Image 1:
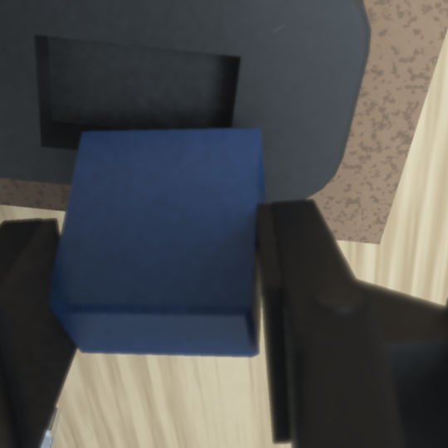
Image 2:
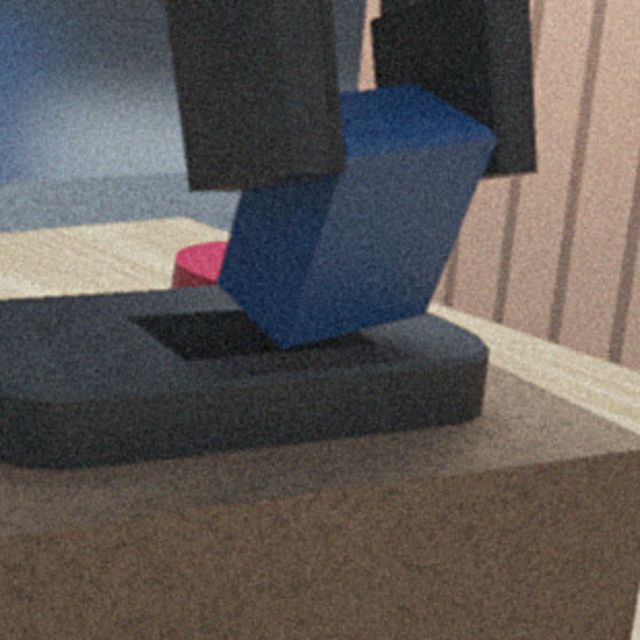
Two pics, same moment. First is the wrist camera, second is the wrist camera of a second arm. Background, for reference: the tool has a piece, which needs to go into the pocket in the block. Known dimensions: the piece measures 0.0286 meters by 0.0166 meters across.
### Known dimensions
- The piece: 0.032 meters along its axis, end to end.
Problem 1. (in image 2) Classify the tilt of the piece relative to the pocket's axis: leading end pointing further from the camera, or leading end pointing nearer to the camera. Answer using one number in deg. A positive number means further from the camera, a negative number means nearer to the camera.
+16

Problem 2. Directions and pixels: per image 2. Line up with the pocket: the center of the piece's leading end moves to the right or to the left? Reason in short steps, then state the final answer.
Leading end at [319, 304], pocket at [250, 330]
Gap along the axis ≈ 5.6 mm
Pushed straight in, it lands at [316, 339]
Its miss has a component of 65.9 px to the right
Scale that way ≈ 6.6 px/mm
Offset = 65.9 / 6.6 = 10.0 mm
Answer: left

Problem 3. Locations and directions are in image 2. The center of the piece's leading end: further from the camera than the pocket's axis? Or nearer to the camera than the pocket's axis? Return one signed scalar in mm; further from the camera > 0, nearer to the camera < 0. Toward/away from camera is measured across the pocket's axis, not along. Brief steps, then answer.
Image 2: leading end at [319, 304], pocket at [250, 330]
Image 1: leading end at [177, 156], pocket at [135, 104]
Let g be the gap along the axis, d the offset away from image 2's camera, and s the offset to the right in image 2
s ≈ 10.0 mm
In image 2 it looks 5.0 mm out along the axis: 0.95 g + 0.3 d - 0.01 s = 5.0
In image 1 it looks 6.6 mm out along the axis: 0.51 g - 0.8 d + 0.32 s = 6.6
Solving: g = 5.6 mm, d = -0.7 mm
Answer: -0.7

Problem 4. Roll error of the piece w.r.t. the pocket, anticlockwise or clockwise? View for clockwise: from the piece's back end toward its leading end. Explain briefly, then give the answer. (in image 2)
Across its leading end, its midline runs from [289, 277] to [351, 332]
Matched to the pocket, that would run from [296, 276] to [343, 333]
So it's rolled about 11° anticlockwise
Answer: anticlockwise

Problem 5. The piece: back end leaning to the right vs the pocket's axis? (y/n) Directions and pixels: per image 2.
yes

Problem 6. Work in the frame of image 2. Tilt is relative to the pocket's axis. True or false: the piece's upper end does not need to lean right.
true

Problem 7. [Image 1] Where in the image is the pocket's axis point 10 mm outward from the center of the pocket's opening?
[127, 135]

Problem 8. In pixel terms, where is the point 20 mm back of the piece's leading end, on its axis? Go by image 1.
[165, 260]

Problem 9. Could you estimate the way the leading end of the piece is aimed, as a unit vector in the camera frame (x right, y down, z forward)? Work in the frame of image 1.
[0.08, -0.85, 0.52]

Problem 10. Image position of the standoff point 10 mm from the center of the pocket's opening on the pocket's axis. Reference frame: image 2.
[255, 268]

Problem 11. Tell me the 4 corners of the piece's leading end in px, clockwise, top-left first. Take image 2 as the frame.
[222, 290], [352, 265], [414, 317], [282, 348]

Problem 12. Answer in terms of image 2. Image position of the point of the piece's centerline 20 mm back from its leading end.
[358, 191]

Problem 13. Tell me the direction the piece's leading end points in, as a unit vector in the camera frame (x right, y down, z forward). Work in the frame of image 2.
[-0.17, 0.85, 0.49]

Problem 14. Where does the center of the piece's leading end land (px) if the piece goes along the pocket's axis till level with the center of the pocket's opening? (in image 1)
[180, 139]
